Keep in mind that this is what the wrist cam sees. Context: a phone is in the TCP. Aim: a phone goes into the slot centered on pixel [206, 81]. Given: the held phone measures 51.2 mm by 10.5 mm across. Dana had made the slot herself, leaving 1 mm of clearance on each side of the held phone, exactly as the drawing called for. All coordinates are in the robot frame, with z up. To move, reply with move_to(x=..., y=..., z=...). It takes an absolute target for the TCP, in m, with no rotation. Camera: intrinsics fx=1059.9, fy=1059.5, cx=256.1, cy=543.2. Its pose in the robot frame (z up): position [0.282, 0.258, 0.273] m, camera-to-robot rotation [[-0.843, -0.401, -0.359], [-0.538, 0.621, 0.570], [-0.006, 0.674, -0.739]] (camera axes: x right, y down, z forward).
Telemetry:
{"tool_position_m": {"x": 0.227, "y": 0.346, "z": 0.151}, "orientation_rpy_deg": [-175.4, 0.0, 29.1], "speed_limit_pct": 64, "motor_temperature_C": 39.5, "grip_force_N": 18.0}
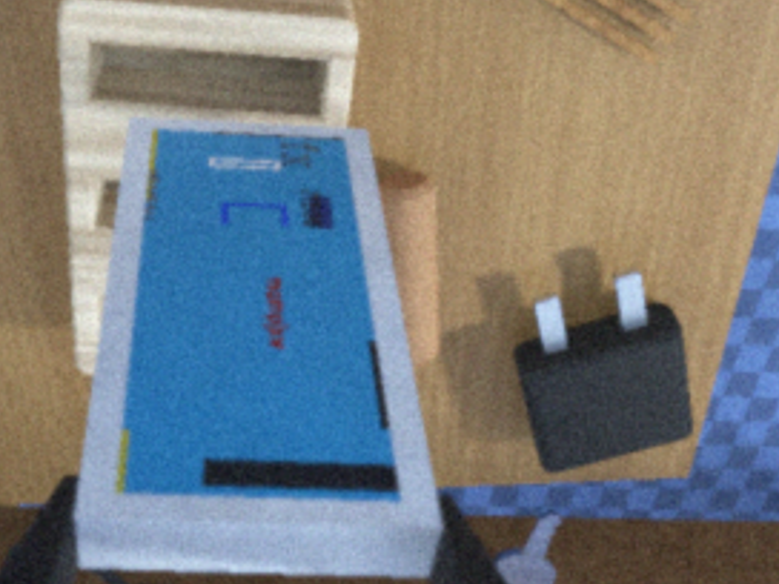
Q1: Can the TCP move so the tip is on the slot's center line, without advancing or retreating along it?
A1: move_to(x=0.239, y=0.345, z=0.151)
